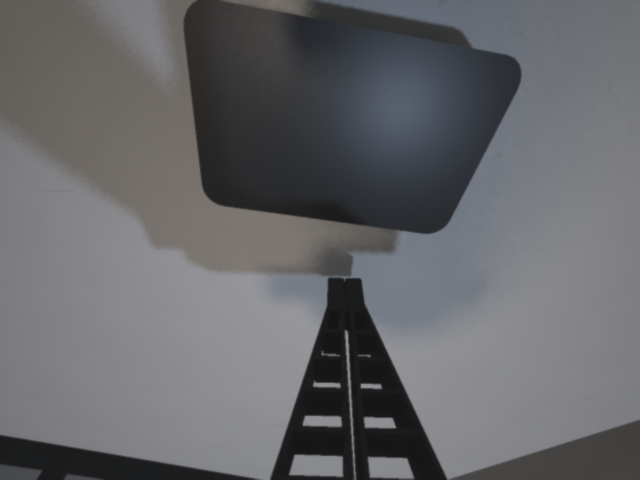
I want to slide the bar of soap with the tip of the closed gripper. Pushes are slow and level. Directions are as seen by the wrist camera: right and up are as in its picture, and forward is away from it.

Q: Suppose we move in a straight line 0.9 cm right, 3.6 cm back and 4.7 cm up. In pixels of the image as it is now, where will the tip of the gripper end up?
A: (378, 173)

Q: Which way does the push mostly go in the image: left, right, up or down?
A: up

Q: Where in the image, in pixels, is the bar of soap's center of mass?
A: (340, 130)

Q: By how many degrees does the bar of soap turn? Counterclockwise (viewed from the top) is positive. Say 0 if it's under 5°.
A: 17

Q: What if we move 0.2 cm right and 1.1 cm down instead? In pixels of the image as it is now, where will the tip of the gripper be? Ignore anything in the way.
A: (348, 310)

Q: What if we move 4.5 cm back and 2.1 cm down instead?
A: (355, 375)

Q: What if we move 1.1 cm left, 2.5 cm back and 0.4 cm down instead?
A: (321, 309)

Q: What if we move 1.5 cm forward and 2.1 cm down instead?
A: (341, 322)
